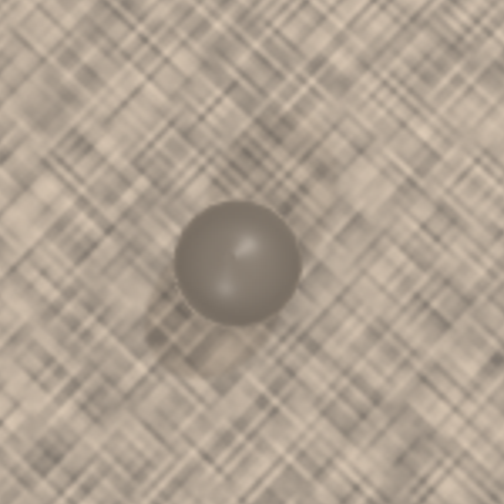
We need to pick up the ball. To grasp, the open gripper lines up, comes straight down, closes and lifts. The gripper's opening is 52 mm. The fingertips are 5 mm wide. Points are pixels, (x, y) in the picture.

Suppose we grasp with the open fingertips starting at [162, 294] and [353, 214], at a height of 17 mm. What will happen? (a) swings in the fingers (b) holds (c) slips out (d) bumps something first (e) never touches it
b
